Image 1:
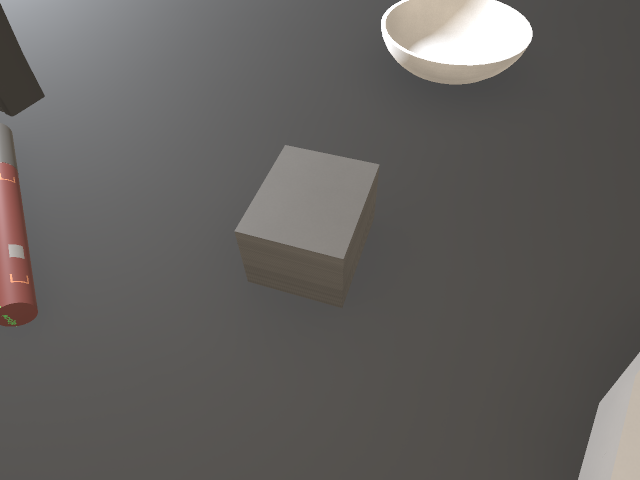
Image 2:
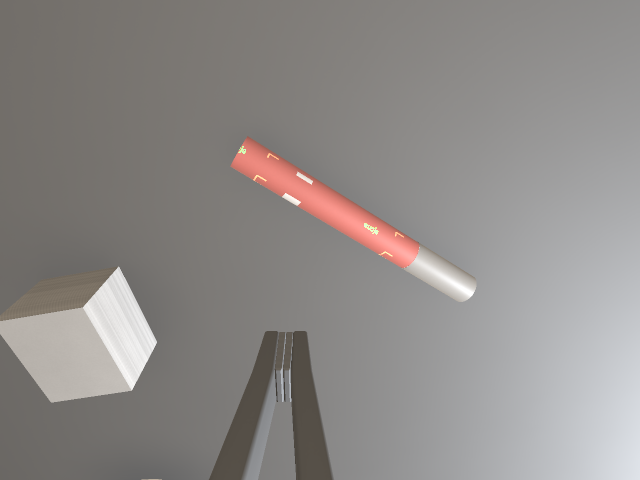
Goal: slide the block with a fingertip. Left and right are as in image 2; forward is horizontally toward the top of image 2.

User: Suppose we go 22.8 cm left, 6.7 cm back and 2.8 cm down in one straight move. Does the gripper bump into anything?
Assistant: No.
